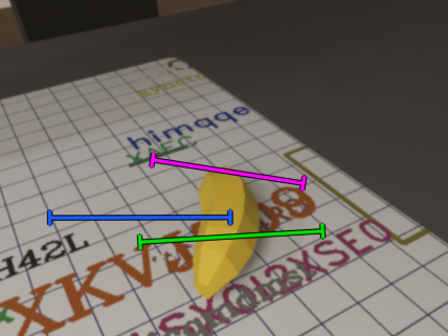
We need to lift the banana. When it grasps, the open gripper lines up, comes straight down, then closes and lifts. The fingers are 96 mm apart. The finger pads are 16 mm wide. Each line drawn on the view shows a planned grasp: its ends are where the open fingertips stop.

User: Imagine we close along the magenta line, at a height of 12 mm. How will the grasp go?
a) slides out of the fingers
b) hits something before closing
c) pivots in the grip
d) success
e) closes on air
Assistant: a
